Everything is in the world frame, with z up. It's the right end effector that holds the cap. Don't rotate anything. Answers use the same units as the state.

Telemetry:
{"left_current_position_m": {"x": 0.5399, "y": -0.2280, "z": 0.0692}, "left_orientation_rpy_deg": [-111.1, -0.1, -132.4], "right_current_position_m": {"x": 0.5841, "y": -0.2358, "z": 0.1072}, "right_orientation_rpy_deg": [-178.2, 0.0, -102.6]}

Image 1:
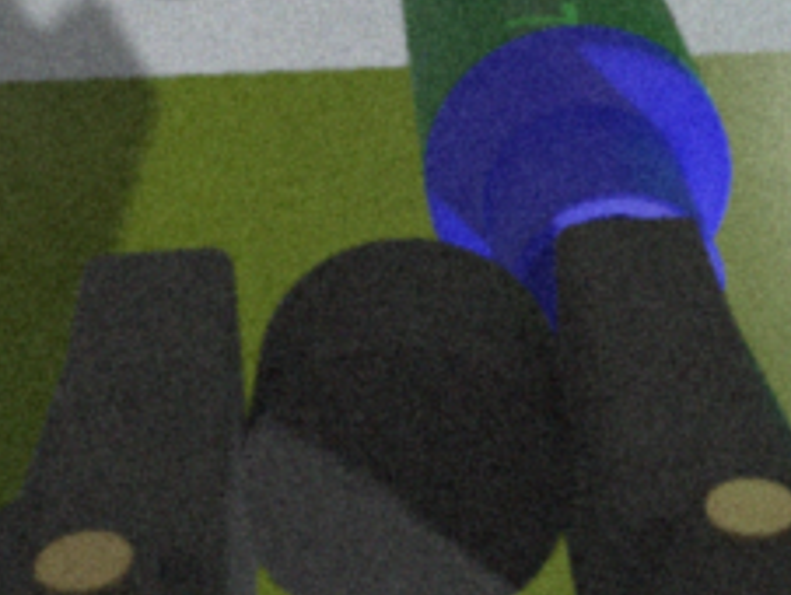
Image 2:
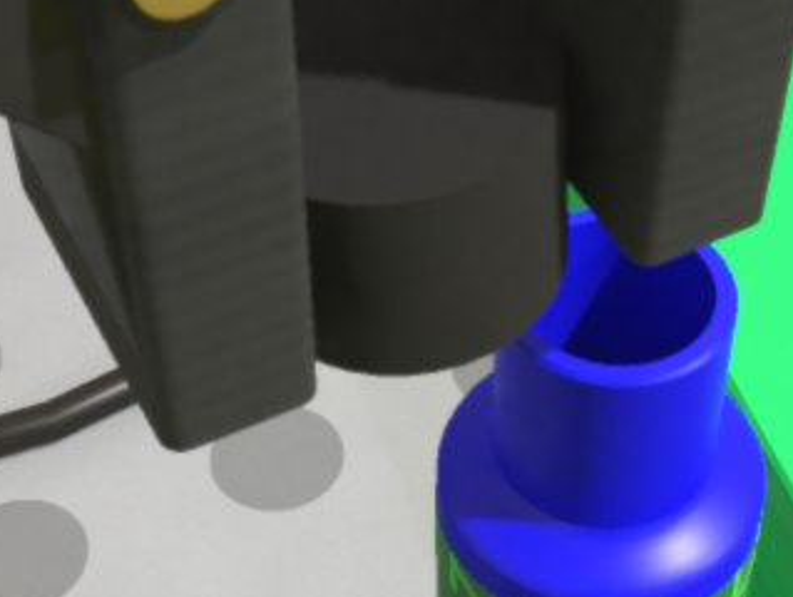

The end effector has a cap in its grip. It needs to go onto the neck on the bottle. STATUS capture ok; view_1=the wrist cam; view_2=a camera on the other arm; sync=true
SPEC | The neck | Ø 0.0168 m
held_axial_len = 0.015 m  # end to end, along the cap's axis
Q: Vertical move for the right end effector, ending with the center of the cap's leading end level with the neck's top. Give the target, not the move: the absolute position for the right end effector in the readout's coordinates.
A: {"x": 0.5841, "y": -0.2358, "z": 0.0969}

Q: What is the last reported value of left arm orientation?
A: [-111.1, -0.1, -132.4]

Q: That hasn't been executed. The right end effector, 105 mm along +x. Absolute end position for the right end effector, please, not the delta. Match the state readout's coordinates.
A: {"x": 0.6891, "y": -0.2358, "z": 0.1072}
